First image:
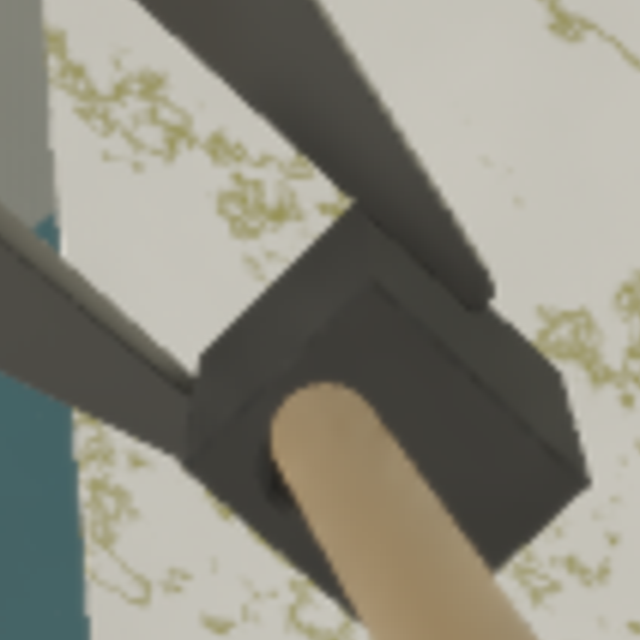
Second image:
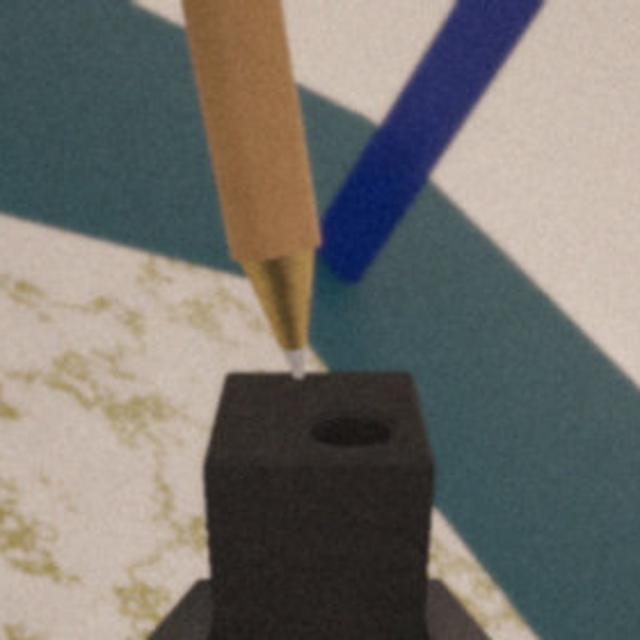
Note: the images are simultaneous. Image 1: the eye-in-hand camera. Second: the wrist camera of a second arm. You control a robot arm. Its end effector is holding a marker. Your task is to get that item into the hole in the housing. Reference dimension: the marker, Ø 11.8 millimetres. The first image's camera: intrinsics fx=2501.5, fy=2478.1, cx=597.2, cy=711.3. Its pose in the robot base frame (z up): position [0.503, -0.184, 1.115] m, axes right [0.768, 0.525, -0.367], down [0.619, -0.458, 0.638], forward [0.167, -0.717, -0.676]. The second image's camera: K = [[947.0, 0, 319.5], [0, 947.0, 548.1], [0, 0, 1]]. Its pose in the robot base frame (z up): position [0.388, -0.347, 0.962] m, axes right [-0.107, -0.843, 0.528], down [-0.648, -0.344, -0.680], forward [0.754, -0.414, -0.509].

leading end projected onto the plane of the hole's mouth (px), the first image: (304, 371)
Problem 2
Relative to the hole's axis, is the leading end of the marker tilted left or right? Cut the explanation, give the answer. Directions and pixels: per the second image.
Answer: right
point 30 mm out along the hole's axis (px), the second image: (354, 224)
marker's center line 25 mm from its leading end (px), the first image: (335, 454)
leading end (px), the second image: (299, 377)
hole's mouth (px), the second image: (351, 427)
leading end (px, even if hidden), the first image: (302, 401)
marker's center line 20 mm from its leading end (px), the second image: (272, 228)
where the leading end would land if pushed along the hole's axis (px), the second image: (300, 453)
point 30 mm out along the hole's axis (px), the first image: (316, 557)
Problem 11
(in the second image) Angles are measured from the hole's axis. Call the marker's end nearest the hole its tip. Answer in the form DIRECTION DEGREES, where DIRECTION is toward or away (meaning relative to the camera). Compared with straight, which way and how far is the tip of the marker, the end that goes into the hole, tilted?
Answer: toward 3
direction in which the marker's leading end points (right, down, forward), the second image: [0.16, 0.88, 0.45]
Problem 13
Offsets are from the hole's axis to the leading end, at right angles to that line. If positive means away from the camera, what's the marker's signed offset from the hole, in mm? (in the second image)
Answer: -9.7 mm
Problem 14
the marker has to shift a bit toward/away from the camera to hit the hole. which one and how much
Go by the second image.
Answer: away, 9.7 mm
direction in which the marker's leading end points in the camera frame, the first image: [-0.25, -0.34, 0.91]
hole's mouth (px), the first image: (318, 468)
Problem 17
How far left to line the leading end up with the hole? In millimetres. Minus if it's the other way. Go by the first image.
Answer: -2.2
